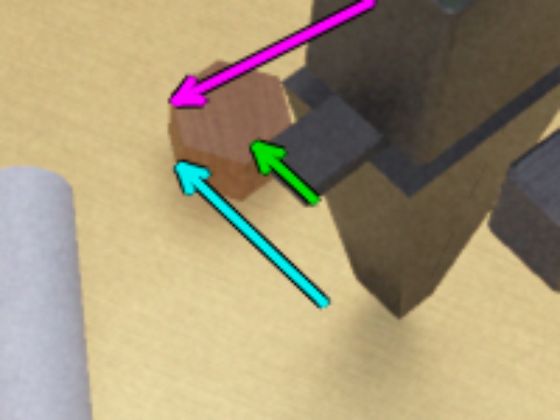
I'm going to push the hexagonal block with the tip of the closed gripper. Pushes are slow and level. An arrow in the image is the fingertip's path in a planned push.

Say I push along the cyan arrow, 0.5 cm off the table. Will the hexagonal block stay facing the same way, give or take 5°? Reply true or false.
false
